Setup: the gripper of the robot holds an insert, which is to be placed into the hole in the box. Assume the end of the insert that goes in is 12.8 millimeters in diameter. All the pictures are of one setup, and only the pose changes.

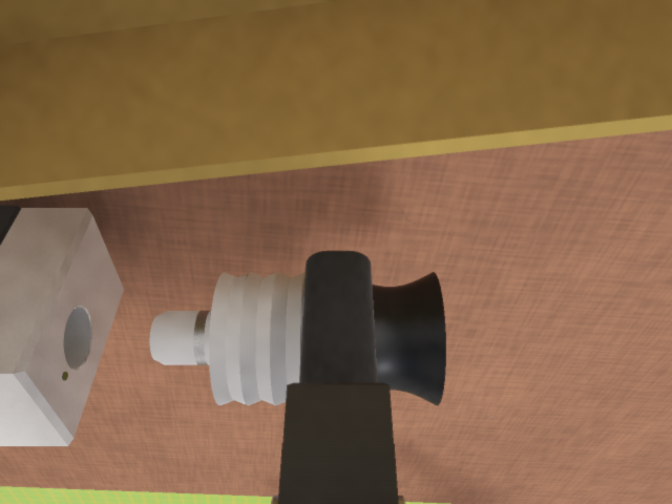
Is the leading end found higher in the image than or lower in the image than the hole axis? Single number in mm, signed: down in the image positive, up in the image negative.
0

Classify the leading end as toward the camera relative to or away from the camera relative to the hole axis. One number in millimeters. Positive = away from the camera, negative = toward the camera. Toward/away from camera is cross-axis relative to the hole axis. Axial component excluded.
0

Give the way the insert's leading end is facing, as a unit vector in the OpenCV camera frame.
[-1.00, 0.00, 0.00]

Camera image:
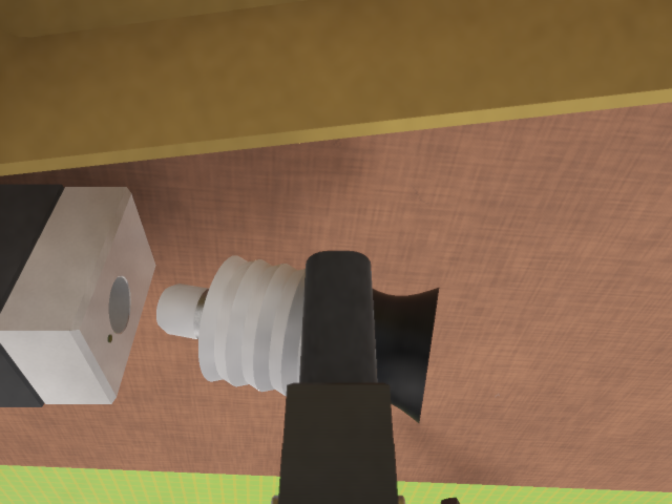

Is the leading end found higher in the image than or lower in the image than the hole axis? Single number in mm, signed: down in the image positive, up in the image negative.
1

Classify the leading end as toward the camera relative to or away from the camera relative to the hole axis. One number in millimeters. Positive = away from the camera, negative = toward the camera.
-4

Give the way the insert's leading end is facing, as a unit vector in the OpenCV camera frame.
[-0.97, -0.14, 0.18]

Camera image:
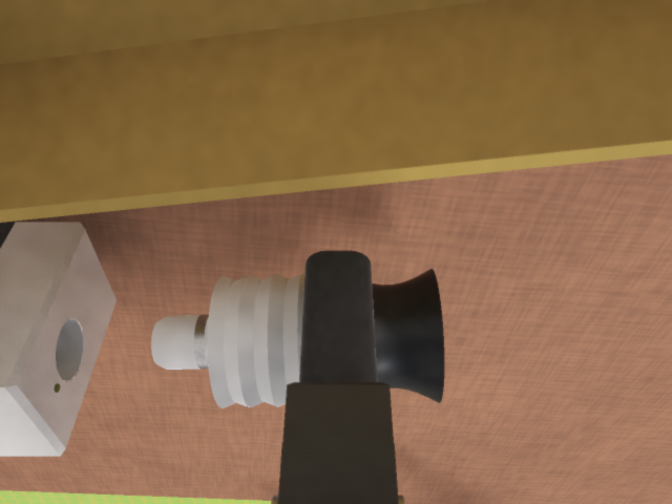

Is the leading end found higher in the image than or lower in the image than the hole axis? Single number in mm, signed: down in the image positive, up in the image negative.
-2

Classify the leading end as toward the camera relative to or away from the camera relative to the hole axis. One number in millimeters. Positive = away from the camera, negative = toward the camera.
-2

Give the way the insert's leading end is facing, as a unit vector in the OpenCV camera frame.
[-1.00, 0.04, 0.04]

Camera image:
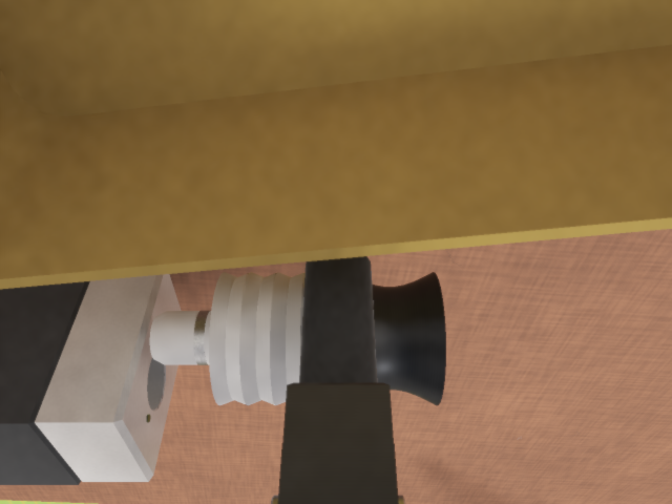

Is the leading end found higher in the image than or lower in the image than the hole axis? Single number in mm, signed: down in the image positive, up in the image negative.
-10

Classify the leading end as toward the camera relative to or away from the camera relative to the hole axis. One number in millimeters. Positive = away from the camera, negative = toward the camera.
-12

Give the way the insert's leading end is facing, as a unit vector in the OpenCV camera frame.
[-1.00, 0.00, 0.00]
